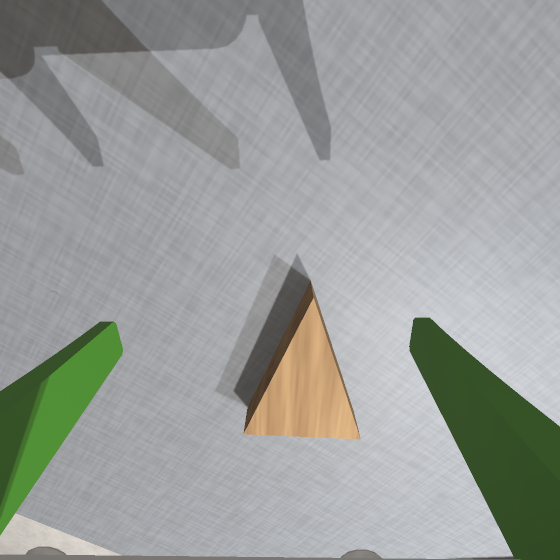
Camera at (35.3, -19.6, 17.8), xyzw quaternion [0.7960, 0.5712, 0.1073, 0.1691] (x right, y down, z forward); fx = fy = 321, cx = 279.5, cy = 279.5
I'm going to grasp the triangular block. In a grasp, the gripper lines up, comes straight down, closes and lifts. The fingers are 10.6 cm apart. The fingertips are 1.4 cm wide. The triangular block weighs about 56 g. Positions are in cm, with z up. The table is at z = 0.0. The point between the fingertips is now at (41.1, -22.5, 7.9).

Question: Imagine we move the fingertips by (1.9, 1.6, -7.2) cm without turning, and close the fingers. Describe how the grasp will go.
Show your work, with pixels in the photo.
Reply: Open fingertips: (218, 287) and (400, 284)
Their height above the table: 0.7 cm
Way in: clear.
The fingers overlap it by 1.7 cm from their tips.
Width at the pads: 0.6 cm
Once gripped, the pads press on it about 20° from head-on.
Weight: about 56 g
Center of mass: (304, 383), 6.4 cm horizontally from the middle of where it's gripped
The pads can hold that.
Answer: It's held firmly, and lifts cleanly.

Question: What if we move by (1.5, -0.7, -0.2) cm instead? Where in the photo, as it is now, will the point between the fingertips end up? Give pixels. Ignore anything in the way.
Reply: (259, 369)

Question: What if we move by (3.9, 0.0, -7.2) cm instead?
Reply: (293, 321)

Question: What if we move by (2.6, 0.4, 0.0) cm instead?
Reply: (296, 385)

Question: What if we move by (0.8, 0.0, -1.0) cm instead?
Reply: (272, 337)

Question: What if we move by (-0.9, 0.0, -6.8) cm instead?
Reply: (266, 253)

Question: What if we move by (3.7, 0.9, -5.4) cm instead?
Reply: (308, 331)

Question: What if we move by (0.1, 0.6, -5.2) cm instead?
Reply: (282, 278)

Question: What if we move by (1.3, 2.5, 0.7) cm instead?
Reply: (343, 355)
